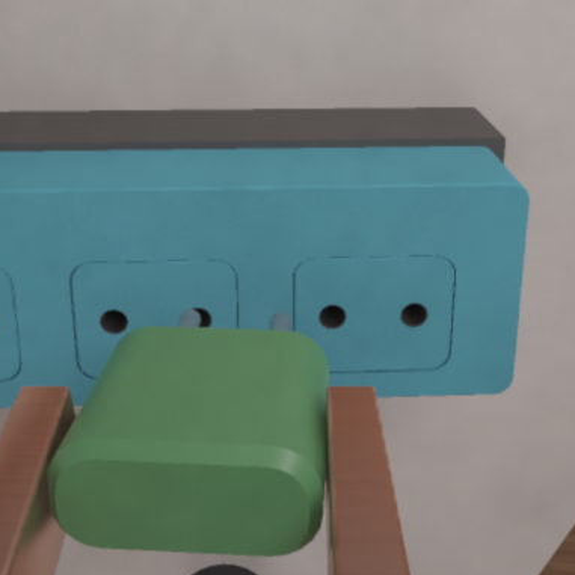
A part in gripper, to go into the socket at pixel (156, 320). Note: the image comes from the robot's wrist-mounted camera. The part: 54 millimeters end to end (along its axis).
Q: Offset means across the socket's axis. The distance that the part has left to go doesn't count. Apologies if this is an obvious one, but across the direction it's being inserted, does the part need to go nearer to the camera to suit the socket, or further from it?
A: further

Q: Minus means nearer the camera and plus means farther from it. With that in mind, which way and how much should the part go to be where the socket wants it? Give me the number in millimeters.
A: +10.9 mm

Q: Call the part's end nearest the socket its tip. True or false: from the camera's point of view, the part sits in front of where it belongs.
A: True

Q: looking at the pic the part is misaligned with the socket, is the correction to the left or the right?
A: to the left

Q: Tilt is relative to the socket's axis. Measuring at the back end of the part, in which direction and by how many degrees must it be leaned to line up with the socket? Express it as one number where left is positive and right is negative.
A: -6°

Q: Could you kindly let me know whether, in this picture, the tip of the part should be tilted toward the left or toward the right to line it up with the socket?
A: The tip should be tilted toward the left.

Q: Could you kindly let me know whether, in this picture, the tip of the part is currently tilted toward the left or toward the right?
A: The tip is tilted toward the right.
